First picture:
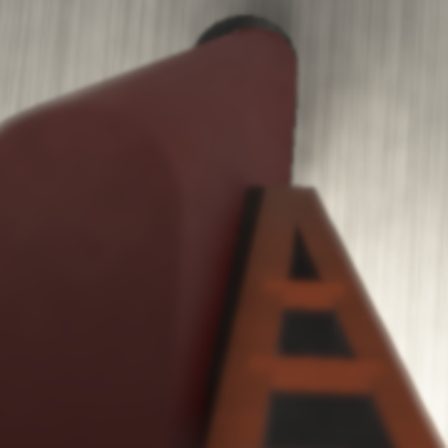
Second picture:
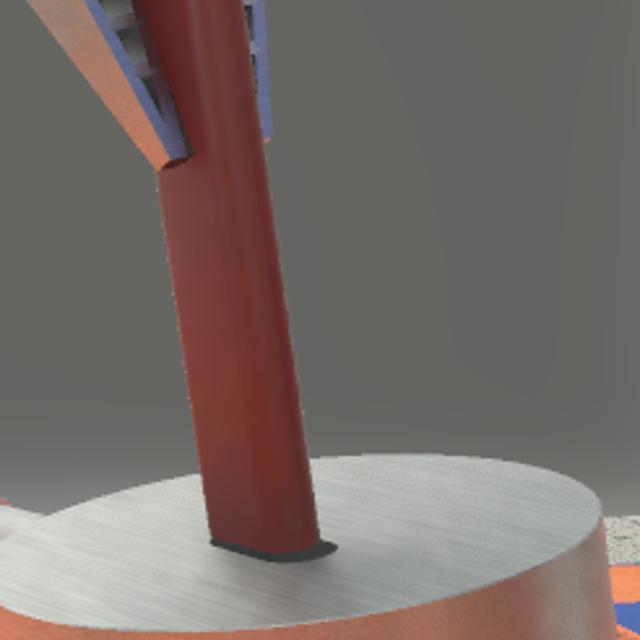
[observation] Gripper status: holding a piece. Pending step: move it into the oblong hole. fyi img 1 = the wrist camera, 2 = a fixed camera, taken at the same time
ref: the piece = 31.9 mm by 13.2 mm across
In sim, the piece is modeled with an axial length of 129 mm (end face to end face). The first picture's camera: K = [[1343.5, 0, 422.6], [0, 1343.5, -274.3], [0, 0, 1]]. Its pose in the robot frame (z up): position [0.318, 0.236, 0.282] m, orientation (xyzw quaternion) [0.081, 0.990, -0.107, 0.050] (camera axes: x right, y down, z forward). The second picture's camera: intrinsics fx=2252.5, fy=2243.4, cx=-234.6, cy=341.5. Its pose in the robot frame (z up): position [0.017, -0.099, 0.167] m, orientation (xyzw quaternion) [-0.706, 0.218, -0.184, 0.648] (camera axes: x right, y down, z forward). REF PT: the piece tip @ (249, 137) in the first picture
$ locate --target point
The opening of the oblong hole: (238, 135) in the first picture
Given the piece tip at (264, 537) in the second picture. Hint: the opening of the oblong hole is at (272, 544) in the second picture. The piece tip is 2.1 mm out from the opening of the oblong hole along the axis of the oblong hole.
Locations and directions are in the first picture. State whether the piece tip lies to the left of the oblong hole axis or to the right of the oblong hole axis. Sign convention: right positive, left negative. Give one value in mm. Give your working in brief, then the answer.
Tip at (249, 137), oblong hole at (238, 135)
Gap along the axis ≈ 2.1 mm
Pushed straight in, it lands at (250, 135)
Its miss has a component of 12.0 px right
Scale that way ≈ 6.67 px/mm
Offset = 12.0 / 6.67 = 1.8 mm
Answer: 1.8

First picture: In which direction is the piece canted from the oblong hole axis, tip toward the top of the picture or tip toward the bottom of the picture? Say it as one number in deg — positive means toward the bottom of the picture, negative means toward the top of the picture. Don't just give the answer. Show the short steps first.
Tip at (249, 137)
50 mm back along its center line: (211, 187)
If it were straight, that would be at (211, 183)
The difference has a component of 4.0 px toward the bottom of the picture
At about 9.31 px/mm, that's 4.0 / 9.31 = 0.4 mm
Its back end leans asin(0.4 / 50) = 0° that way
Answer: 0
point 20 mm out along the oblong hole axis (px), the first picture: (224, 150)
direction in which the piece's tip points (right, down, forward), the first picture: [-0.04, 0.19, 0.98]
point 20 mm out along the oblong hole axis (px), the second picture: (259, 455)
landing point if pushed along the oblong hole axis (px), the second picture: (265, 546)

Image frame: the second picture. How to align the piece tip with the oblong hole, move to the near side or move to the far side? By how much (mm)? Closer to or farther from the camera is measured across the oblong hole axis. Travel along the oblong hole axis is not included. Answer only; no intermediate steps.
1.0 mm to the far side
